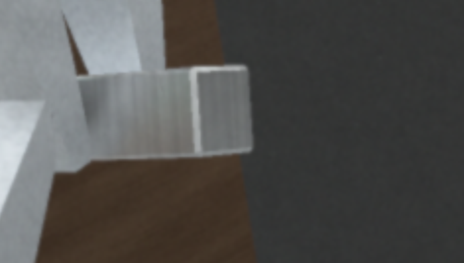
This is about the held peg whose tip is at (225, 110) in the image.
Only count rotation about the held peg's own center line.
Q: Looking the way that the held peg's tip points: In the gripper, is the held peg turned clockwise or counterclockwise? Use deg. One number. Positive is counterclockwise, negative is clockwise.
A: 21
